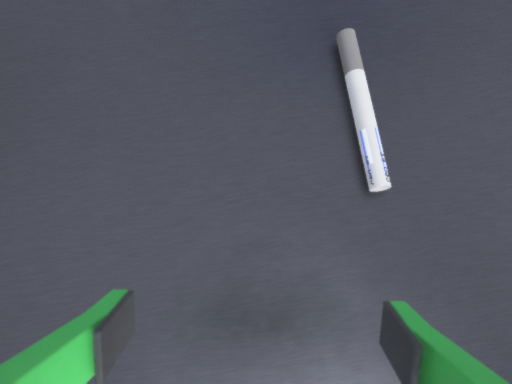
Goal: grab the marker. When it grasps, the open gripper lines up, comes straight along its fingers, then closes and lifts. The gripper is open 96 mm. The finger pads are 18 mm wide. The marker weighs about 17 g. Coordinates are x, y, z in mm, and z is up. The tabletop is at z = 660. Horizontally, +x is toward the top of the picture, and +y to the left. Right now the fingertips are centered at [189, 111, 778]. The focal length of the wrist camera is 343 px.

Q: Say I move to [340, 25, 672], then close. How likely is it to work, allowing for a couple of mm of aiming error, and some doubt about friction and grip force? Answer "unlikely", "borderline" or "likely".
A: borderline

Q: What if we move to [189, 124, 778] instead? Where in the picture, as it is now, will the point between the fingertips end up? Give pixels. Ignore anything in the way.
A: [224, 316]

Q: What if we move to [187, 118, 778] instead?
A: [239, 322]

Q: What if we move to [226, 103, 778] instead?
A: [275, 224]
